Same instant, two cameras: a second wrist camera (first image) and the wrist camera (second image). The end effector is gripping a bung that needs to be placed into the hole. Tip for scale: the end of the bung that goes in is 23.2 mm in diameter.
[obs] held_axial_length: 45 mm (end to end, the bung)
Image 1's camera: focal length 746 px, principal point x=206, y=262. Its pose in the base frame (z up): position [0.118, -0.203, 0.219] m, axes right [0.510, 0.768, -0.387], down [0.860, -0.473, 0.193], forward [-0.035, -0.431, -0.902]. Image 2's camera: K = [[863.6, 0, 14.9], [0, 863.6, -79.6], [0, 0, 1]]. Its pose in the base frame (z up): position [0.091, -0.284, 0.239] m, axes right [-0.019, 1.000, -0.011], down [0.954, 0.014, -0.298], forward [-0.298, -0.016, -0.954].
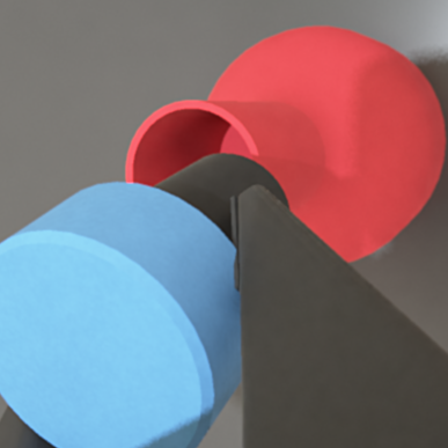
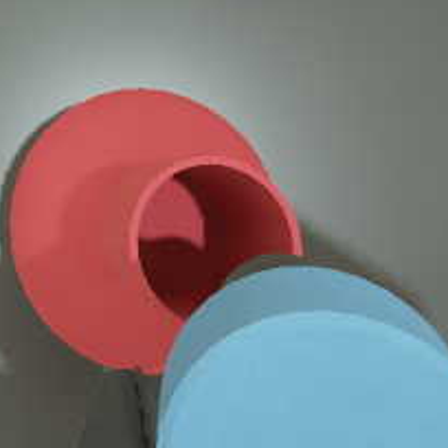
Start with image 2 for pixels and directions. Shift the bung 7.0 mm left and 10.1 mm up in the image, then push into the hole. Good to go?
No. Swing the bung's tail end 11.0° right and 11.1° up in the image, pivoting on its leading end. Then make that move, and slide it straight in.
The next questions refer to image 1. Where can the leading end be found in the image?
x=232, y=211
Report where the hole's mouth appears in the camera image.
x=191, y=176
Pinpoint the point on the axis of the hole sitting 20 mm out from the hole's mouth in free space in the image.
x=138, y=188
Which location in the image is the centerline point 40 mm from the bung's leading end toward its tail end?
x=102, y=341
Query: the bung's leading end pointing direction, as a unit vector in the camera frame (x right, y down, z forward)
[0.42, -0.44, 0.79]
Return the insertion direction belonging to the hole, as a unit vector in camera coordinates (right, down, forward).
[0.39, -0.19, 0.90]
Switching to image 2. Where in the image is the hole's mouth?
x=215, y=244
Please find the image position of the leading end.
x=285, y=326
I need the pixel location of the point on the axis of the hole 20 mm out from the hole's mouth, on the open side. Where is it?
x=247, y=253
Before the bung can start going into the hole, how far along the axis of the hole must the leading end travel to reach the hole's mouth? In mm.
9.7 mm
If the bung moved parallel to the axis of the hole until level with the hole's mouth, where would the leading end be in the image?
x=266, y=316
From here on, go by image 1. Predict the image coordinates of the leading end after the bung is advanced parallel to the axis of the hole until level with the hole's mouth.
x=252, y=204
